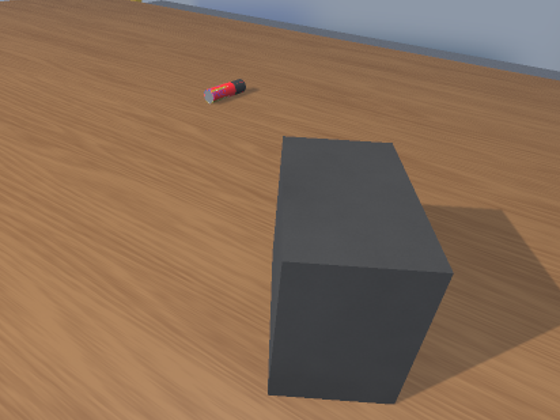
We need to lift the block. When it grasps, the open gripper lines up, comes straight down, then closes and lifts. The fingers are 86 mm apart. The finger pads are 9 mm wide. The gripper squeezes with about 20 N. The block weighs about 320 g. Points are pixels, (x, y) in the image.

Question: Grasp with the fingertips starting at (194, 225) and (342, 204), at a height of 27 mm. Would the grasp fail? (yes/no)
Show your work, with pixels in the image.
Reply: Way in: clear.
The fingers overlap it by 47 mm from their tips.
They only catch its edge, so the first finger pushes it aside.
Answer: yes
